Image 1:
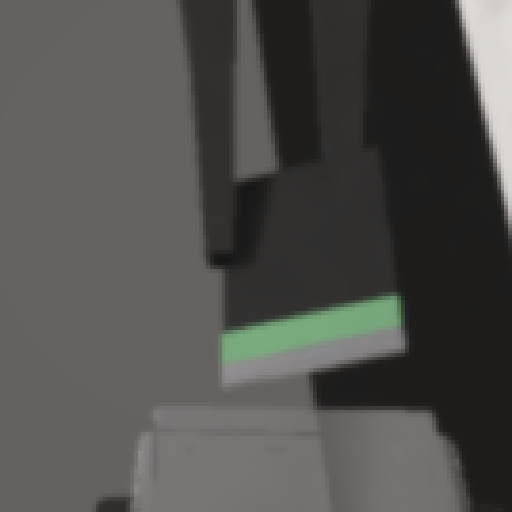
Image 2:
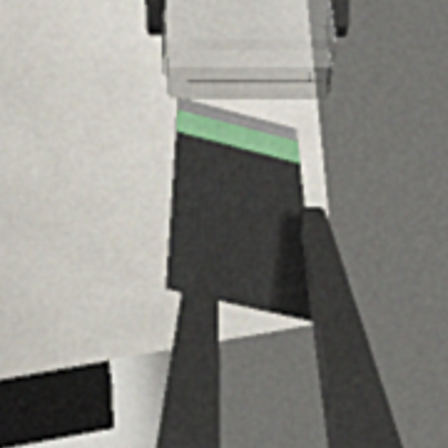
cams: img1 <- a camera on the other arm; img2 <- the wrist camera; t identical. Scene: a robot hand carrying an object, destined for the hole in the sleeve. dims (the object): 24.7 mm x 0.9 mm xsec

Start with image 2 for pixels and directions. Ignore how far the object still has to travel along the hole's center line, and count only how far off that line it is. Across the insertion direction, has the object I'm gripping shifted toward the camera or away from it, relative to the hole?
It has shifted toward the camera.

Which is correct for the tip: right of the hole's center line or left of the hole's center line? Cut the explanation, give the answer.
Left

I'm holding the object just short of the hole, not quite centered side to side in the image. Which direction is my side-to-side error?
Leftward.

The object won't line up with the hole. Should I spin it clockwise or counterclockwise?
Spin it 18.6° counterclockwise.

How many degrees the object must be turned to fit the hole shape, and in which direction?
18.6° counterclockwise

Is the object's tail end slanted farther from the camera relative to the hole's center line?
No

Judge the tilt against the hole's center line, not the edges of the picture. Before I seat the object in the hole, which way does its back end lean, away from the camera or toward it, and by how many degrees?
Toward the camera, by 11.2 degrees.

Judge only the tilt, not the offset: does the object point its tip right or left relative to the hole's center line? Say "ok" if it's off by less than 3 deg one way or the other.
ok

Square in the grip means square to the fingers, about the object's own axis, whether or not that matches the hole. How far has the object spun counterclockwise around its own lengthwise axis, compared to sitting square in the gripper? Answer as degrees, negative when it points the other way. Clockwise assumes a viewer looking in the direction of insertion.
-18.6
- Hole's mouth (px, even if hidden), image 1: [293, 442]
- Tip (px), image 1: [312, 368]
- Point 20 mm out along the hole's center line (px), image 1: [288, 353]
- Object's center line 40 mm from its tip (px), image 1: [302, 185]
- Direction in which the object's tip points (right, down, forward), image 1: [-0.02, 0.61, -0.79]
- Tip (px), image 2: [237, 114]
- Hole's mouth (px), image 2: [249, 83]
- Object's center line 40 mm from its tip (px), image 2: [242, 278]
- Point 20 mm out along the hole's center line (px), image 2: [252, 162]
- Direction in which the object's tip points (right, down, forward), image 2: [0.00, -0.54, 0.84]
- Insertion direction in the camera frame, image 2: [0.00, -0.70, 0.72]
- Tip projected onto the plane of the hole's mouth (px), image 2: [236, 72]
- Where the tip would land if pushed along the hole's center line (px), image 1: [316, 418]
